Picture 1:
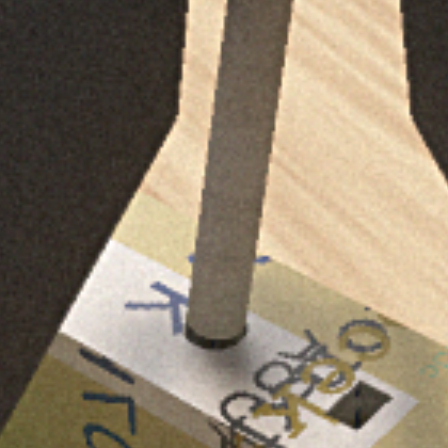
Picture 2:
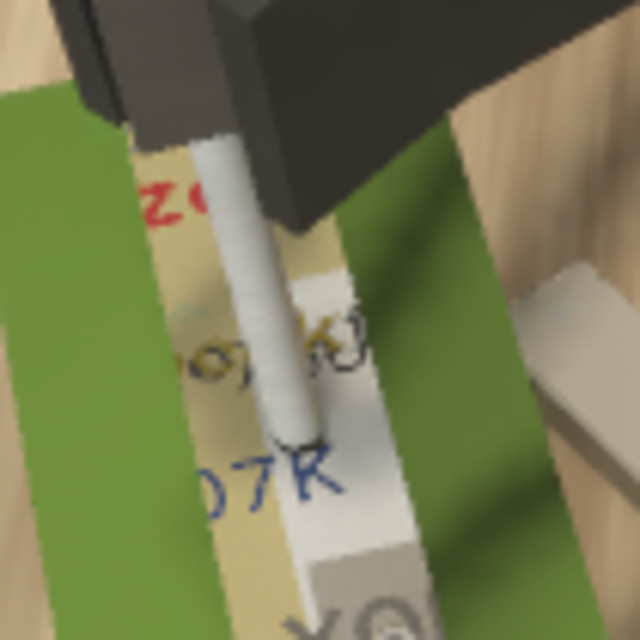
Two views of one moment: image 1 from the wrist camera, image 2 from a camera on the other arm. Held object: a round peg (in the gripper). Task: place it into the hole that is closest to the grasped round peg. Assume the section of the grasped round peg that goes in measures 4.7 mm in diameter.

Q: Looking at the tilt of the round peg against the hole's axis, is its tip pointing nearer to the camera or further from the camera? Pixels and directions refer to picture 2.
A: Nearer
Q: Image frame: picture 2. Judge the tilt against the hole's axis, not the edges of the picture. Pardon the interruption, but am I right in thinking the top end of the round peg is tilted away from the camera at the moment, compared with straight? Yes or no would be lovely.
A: Yes
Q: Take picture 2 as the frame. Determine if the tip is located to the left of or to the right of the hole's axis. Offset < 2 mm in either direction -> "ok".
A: ok
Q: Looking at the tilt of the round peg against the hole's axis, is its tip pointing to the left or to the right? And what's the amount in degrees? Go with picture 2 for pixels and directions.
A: 4° right
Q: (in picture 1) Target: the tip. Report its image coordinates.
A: (215,323)
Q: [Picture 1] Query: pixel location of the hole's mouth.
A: (215,328)
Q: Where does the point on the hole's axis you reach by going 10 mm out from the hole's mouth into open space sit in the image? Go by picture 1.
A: (213,225)
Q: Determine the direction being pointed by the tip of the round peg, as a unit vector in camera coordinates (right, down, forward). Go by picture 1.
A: [-0.12, 0.86, 0.50]
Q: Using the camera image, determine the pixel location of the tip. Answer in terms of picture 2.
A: (299,430)
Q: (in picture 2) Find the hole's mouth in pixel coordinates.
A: (300,432)
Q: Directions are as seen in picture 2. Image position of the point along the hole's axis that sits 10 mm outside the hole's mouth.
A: (287,359)
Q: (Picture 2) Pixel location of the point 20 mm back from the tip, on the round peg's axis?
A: (253,262)
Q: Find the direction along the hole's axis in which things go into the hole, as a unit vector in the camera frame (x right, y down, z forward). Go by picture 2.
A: [0.05, 0.52, 0.85]
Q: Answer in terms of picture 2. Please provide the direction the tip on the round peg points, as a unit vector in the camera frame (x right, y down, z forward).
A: [0.13, 0.60, 0.79]
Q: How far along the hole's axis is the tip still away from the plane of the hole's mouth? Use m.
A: 0.0004 m
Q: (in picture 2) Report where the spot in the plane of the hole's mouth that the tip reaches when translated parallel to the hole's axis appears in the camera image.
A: (299,433)
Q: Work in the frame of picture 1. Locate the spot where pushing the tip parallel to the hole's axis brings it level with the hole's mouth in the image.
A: (215,327)
